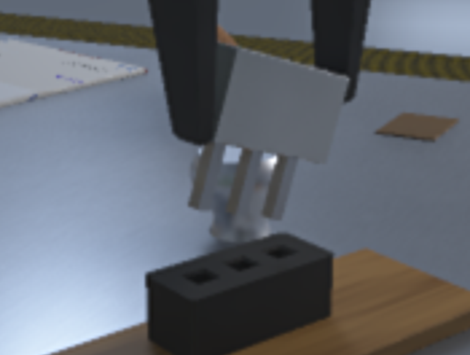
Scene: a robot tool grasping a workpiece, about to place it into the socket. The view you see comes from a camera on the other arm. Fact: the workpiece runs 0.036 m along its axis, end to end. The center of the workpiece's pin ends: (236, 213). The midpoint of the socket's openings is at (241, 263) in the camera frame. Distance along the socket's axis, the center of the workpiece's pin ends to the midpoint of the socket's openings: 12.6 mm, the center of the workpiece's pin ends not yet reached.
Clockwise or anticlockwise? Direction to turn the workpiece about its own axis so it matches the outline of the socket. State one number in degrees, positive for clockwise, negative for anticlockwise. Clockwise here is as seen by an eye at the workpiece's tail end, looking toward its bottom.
3

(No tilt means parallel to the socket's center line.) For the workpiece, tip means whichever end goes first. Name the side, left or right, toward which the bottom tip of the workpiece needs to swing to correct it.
right

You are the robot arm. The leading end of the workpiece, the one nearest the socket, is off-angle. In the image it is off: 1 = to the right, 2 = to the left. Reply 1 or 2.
2

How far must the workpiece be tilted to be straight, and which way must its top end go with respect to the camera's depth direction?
13 degrees, top end toward the camera

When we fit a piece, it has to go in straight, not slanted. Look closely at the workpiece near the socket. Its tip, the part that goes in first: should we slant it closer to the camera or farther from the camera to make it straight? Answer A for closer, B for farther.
B

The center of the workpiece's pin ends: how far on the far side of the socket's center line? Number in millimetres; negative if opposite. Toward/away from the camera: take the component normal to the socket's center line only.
-0.2
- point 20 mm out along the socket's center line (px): (241, 183)
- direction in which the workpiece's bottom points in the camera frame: [-0.25, 0.95, 0.20]
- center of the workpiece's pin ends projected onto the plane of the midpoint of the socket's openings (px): (236, 263)
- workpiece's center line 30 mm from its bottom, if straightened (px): (236, 85)
